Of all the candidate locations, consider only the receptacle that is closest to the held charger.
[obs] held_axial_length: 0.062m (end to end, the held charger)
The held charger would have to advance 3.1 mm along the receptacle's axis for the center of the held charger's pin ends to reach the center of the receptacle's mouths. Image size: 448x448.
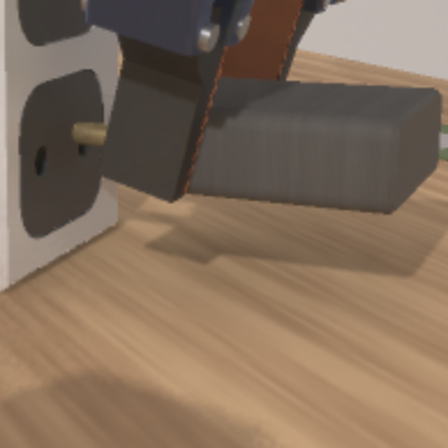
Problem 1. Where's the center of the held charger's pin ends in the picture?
(95, 124)
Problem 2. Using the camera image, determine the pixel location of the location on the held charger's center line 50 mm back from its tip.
(348, 143)
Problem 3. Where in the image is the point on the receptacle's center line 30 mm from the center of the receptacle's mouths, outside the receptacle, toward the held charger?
(209, 165)
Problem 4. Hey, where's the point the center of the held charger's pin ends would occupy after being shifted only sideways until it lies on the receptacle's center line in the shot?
(78, 153)
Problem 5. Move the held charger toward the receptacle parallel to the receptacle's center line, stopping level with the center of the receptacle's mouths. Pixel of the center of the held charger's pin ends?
(81, 123)
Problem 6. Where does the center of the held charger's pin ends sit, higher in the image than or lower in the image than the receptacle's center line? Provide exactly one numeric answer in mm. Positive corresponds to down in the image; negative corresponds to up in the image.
-6
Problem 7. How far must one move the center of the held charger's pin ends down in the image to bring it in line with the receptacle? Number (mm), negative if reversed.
6
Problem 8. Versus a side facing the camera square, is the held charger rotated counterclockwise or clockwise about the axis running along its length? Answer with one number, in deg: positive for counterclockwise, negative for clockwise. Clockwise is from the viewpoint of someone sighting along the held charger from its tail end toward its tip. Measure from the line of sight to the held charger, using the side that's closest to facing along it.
12
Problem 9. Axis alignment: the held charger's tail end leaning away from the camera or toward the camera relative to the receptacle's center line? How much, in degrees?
0 degrees
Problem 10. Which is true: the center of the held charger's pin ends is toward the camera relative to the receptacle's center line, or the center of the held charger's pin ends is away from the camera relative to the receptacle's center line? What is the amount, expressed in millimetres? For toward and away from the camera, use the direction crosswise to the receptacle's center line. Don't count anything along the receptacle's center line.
Away, 7 mm
